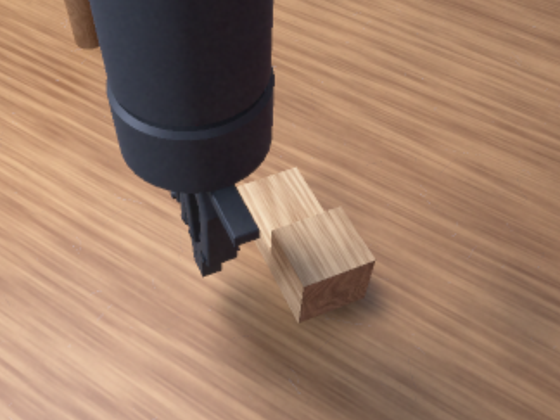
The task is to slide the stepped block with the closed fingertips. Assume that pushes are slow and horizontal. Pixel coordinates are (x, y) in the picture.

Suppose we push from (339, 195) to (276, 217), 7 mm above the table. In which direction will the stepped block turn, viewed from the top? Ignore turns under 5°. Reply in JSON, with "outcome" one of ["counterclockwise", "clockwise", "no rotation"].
{"outcome": "counterclockwise"}
